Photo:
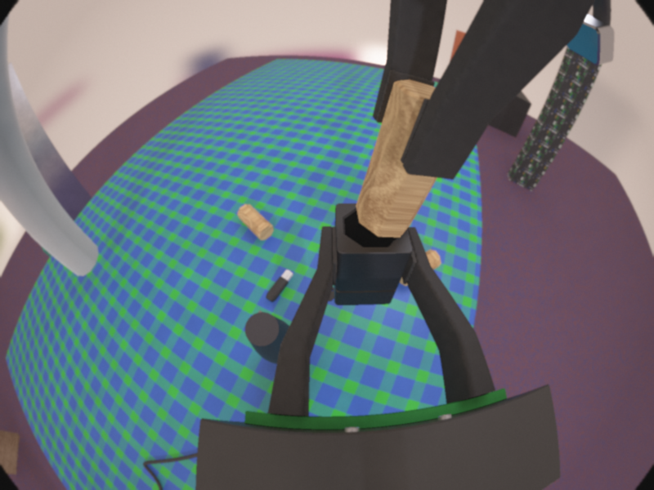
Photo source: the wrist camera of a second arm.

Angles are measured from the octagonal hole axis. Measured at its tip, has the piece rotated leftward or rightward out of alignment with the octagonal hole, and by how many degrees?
Leftward, 9.3°
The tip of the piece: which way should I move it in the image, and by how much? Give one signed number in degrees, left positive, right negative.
-9.3°
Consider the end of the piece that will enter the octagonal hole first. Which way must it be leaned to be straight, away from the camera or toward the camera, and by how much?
Toward the camera, 4.0°
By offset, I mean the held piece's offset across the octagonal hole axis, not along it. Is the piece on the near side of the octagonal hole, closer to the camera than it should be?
No
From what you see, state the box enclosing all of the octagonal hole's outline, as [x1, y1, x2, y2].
[344, 207, 399, 246]
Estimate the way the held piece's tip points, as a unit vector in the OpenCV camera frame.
[-0.14, 0.58, 0.81]
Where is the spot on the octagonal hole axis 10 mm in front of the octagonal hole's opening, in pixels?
(374, 212)
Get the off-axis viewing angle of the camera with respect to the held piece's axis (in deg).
46.9 degrees
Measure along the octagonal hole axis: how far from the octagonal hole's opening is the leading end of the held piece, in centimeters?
0.37 cm
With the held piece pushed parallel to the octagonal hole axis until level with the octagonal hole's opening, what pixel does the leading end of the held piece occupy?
(381, 221)
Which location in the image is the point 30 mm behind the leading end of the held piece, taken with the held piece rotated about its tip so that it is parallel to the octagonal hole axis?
(391, 171)
